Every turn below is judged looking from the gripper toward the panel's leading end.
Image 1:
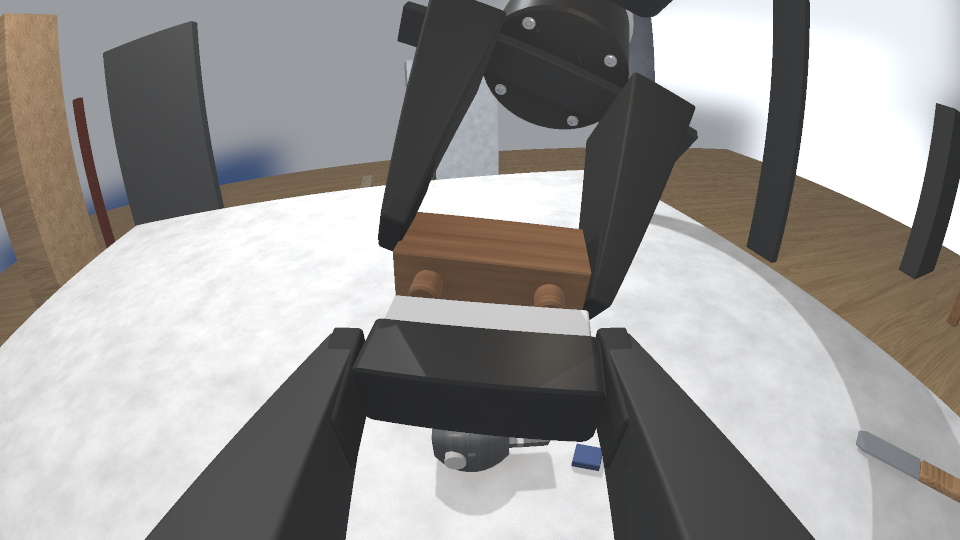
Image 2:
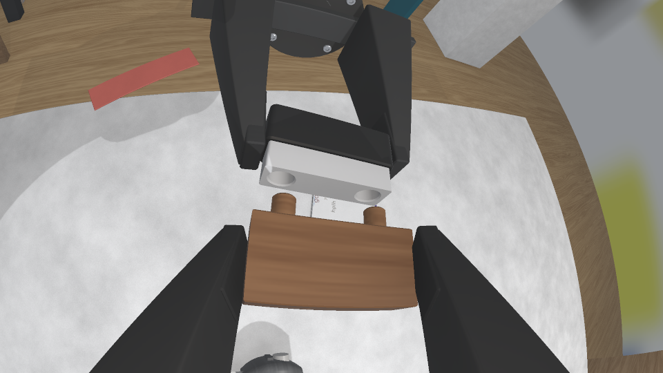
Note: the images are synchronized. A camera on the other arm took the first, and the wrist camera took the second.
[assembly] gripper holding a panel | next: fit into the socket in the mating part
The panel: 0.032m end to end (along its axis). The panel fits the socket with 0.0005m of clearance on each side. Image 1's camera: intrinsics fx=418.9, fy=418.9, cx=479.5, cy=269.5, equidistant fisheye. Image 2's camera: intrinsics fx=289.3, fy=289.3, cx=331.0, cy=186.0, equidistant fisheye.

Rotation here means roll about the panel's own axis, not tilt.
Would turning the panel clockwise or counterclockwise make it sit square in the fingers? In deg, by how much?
counterclockwise, 18 deg

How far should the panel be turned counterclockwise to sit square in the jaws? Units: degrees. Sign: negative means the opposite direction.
18
